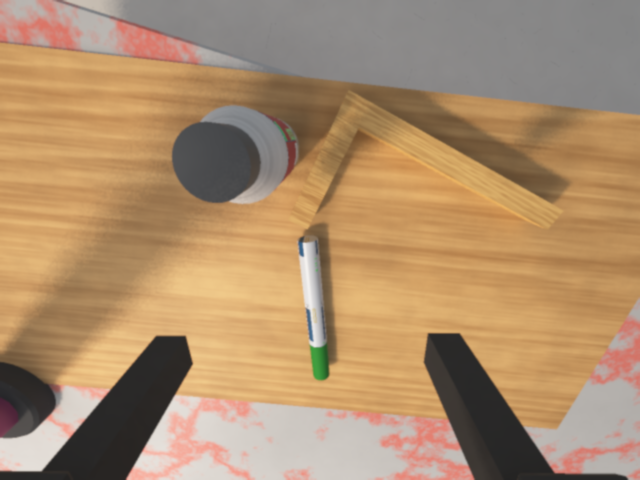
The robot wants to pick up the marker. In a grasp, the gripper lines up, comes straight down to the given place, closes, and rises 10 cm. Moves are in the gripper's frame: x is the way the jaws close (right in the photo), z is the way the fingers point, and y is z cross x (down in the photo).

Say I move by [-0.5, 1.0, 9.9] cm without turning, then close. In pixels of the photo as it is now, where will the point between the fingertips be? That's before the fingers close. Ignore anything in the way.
[308, 264]

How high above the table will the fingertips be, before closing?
1.3 cm

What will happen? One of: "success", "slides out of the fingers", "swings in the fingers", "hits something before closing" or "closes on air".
slides out of the fingers
